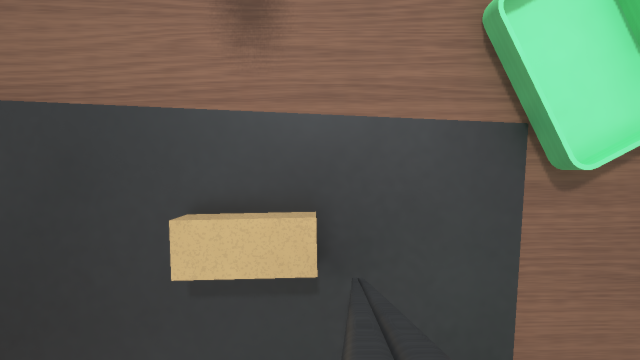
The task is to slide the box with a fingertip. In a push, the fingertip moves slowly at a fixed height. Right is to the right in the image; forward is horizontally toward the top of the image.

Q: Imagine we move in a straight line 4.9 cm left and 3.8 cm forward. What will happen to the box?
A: It slides, and turns counterclockwise by about 15° (seen from above).

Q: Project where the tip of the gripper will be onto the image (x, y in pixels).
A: (277, 224)
